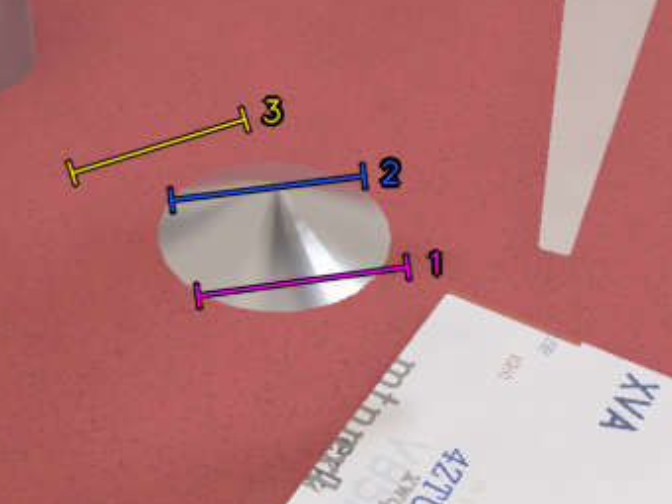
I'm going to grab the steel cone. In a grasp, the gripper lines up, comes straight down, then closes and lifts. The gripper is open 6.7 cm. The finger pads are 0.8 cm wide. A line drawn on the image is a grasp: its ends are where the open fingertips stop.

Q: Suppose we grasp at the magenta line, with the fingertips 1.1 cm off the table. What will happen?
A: The fingers miss it, and close on air.
